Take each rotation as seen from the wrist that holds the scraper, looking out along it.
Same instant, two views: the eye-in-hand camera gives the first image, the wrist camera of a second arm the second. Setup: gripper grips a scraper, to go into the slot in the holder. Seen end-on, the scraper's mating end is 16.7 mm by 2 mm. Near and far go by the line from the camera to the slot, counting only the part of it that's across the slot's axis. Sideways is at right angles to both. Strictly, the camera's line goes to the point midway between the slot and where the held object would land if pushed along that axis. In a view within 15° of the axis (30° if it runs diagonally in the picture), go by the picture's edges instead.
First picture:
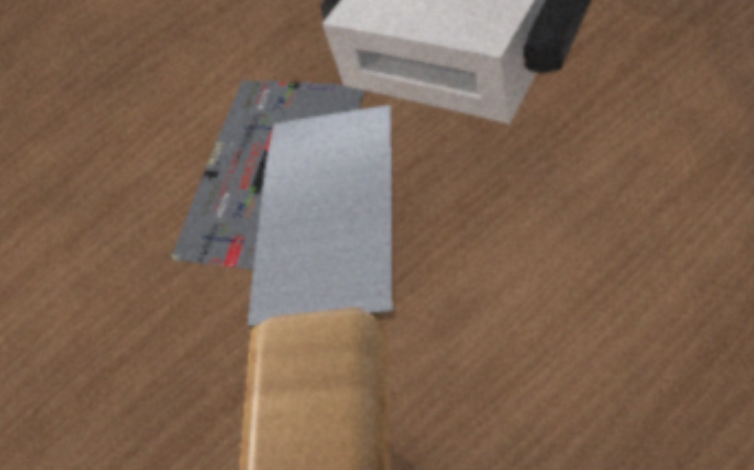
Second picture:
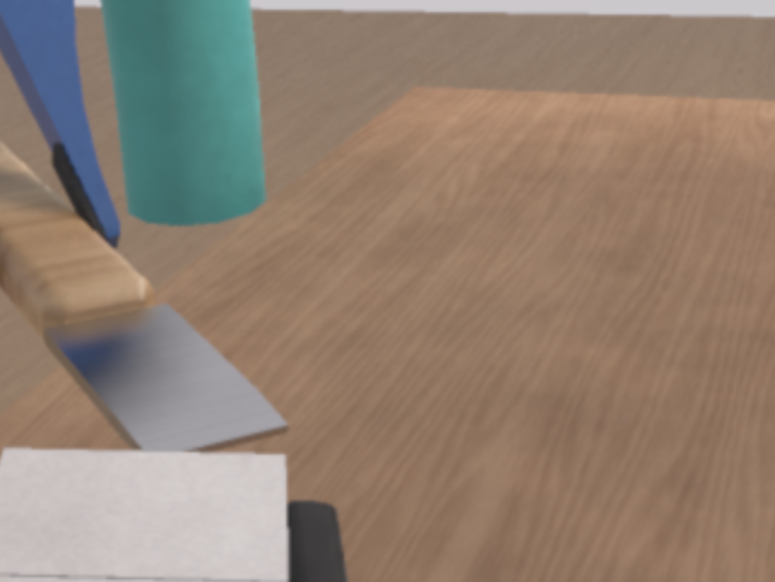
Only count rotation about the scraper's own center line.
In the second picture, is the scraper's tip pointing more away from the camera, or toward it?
toward
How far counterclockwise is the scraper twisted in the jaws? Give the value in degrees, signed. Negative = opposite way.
10
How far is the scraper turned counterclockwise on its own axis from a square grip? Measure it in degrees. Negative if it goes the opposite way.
10
